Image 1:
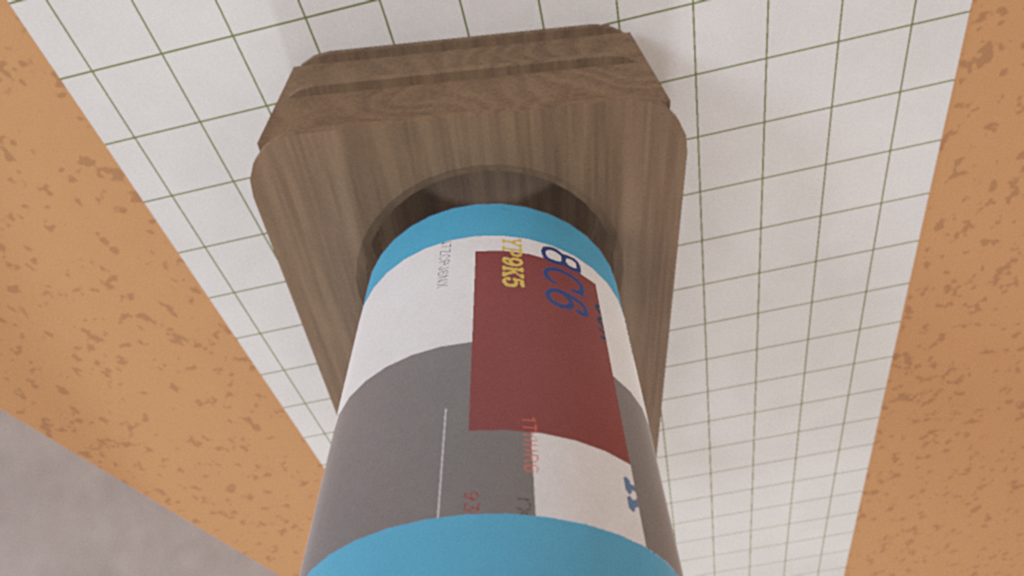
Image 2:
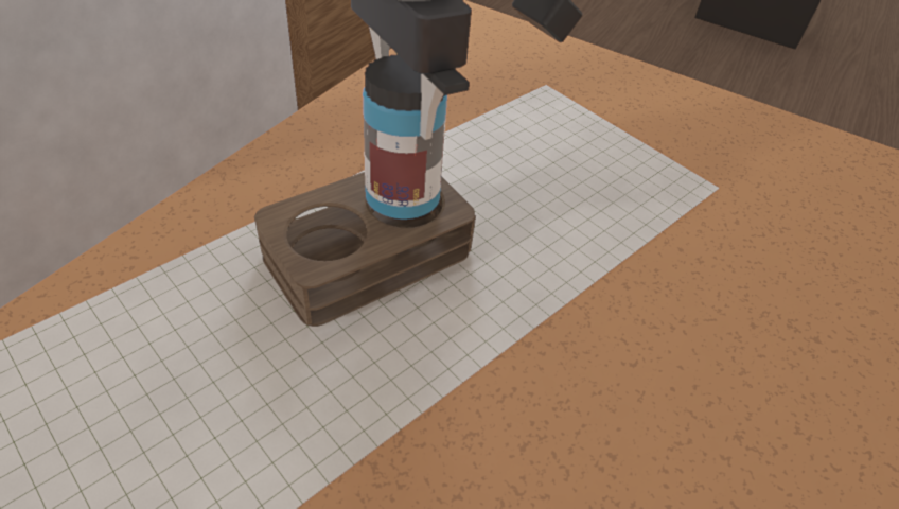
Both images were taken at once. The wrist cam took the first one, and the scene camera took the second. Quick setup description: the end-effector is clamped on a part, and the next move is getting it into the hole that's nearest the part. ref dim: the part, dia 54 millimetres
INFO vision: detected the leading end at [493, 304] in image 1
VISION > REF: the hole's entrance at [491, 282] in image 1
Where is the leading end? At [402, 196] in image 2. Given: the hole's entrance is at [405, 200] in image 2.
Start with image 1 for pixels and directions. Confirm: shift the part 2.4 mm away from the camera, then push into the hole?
Not yet. That move goes the wrong way. Tilt the part's rear end 2.6° right, pivoting on its leading end. Shift the part 2.4 mm towards the camera. Then slide it straight in.
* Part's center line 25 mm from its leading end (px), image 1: [492, 389]
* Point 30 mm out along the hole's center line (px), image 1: [498, 383]
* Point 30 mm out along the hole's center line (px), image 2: [406, 168]
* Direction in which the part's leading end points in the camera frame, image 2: [-0.07, 0.72, 0.69]
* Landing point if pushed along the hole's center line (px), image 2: [402, 201]
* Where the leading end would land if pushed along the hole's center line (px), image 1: [492, 290]
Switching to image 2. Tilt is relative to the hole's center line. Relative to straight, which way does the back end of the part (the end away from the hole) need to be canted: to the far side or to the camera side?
Camera side
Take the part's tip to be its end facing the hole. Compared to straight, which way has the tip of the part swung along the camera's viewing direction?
Toward the camera
